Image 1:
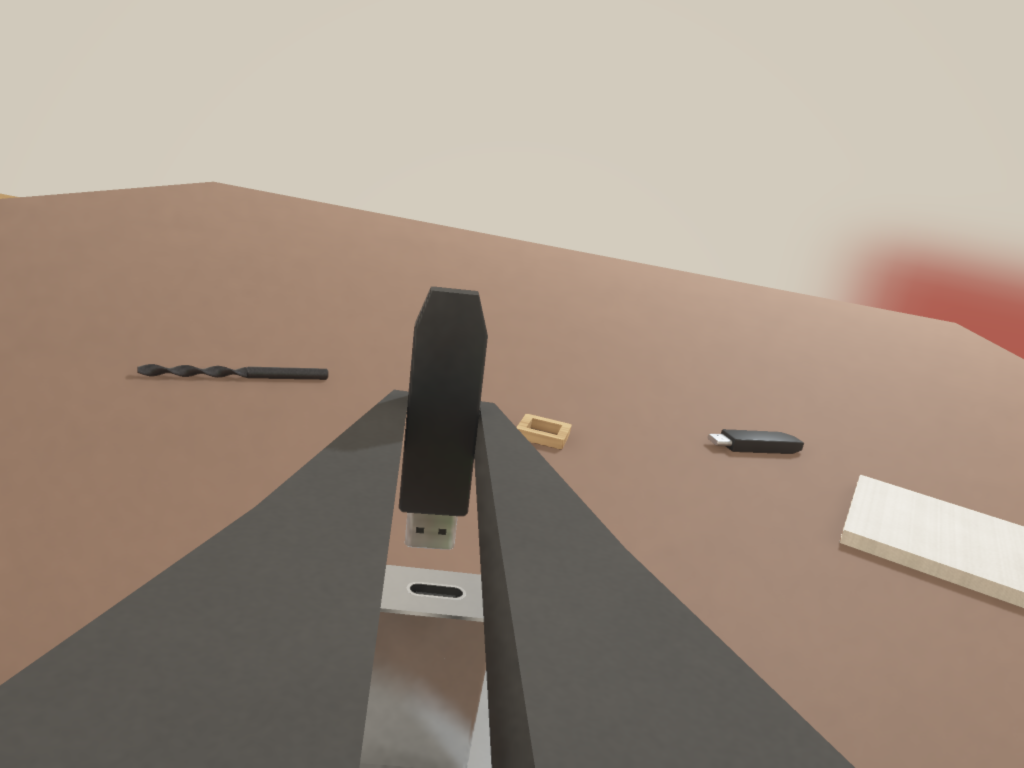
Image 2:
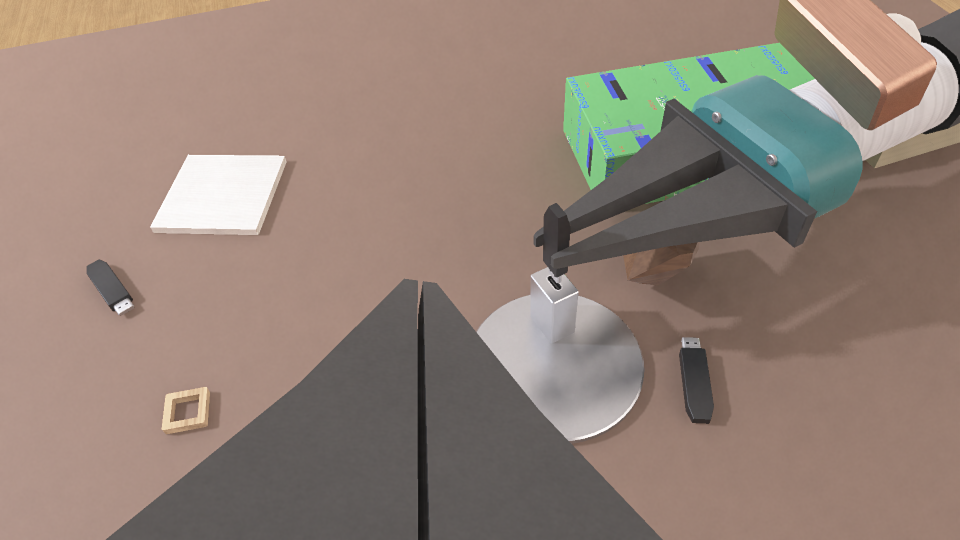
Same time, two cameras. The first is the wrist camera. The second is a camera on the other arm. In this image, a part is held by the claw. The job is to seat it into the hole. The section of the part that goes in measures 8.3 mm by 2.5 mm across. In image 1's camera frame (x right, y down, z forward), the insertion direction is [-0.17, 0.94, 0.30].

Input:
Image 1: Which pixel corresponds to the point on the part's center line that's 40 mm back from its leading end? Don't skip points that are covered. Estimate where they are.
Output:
(452, 310)
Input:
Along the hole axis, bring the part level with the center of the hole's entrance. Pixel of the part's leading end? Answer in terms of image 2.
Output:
(554, 287)
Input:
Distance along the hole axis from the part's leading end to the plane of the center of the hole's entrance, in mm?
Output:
7.5 mm
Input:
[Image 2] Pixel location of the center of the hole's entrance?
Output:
(554, 282)
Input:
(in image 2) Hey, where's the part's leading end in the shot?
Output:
(554, 276)
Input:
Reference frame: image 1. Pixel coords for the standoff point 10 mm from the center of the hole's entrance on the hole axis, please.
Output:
(444, 538)
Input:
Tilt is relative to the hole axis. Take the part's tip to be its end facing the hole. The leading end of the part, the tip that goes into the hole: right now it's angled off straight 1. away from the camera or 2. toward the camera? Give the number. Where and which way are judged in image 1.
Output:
2
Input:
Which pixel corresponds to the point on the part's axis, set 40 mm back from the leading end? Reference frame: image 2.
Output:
(557, 215)
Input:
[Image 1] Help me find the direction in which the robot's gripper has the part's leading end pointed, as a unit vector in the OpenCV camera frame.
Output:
[-0.12, 0.96, 0.27]
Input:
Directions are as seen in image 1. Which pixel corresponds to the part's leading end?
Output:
(429, 545)
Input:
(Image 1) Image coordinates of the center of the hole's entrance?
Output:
(436, 590)
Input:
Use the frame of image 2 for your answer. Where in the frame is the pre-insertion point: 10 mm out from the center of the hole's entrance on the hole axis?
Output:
(555, 268)
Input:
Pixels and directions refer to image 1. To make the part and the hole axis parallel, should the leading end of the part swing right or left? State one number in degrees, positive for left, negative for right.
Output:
3
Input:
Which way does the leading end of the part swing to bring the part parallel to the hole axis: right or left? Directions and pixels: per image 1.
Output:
Left
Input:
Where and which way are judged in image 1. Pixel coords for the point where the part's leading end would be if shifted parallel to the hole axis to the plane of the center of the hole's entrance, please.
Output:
(423, 584)
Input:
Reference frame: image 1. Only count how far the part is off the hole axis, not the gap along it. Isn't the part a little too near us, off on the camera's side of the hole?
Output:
No
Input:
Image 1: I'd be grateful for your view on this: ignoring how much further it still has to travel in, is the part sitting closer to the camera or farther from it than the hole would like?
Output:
farther
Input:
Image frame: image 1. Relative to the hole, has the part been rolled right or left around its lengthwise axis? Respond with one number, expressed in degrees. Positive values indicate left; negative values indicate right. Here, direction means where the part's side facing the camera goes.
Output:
0
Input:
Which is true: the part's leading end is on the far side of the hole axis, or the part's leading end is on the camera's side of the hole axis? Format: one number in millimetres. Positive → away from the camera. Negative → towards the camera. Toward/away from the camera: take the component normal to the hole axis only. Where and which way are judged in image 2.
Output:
-2.7
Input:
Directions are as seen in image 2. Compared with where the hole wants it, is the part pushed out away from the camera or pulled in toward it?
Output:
Pulled in
